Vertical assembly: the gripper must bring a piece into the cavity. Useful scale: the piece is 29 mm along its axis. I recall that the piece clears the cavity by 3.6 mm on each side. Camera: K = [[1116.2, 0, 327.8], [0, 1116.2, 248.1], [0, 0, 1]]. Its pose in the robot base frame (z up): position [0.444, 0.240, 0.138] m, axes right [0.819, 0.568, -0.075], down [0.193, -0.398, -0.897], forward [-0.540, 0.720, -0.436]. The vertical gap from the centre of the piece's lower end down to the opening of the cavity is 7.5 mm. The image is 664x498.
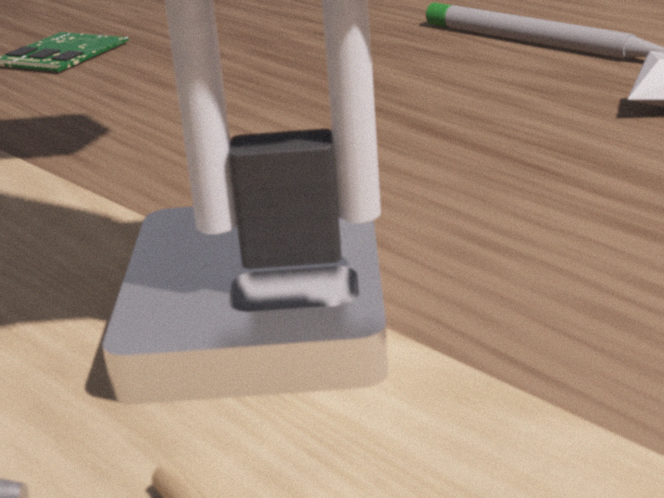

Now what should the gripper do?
Shift the piece 3.2 mm toward the camera. Then guide it straight in.
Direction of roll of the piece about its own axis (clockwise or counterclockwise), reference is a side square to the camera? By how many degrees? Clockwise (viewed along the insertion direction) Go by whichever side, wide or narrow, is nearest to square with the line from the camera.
3° clockwise
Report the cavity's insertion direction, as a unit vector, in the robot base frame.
[0.00, 0.00, -1.00]
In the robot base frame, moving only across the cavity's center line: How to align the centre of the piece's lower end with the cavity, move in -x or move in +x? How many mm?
1.8 mm +x
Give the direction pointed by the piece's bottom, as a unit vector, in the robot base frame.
[0.00, 0.00, -1.00]
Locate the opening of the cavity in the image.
(294, 288)
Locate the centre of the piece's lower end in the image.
(292, 254)
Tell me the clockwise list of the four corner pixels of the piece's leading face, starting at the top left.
(244, 245), (340, 238), (342, 263), (241, 270)
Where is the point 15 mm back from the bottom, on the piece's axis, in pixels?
(286, 197)
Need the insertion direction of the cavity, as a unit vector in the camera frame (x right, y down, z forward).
[0.08, 0.90, 0.44]
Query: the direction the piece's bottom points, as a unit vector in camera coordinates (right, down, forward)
[0.07, 0.90, 0.44]
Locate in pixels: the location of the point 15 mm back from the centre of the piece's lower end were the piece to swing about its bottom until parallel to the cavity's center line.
(286, 197)
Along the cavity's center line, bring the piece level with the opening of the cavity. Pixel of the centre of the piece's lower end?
(294, 281)
